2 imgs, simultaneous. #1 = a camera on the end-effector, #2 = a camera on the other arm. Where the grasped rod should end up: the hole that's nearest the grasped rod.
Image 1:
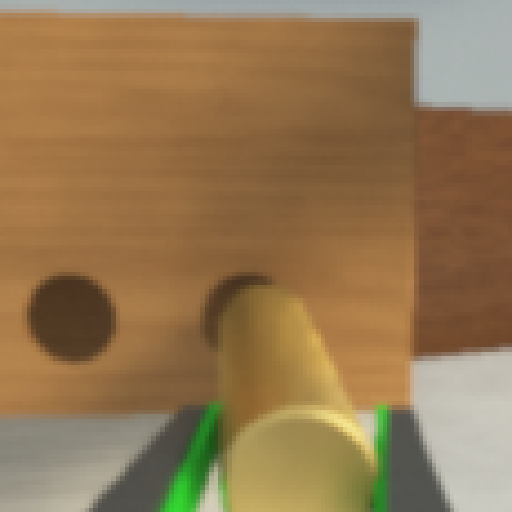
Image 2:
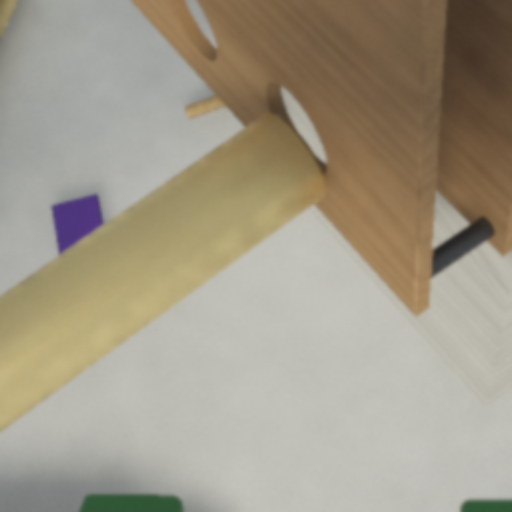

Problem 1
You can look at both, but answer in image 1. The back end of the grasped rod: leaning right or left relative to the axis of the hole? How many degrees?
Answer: Right, 3 degrees
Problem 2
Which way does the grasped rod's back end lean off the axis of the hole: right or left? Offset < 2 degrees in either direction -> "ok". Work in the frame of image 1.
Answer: Right
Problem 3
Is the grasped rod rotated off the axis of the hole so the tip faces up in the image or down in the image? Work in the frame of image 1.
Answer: Up
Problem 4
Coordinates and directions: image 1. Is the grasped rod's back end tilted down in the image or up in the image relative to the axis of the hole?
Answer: Down
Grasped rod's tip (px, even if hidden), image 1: (264, 326)
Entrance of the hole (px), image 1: (247, 318)
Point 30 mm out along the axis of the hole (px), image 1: (243, 338)
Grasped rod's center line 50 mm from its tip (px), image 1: (275, 375)
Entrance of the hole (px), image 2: (295, 130)
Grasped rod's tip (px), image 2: (297, 153)
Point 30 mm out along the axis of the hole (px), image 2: (171, 205)
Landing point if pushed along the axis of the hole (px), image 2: (308, 147)
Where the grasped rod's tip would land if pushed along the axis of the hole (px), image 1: (264, 325)
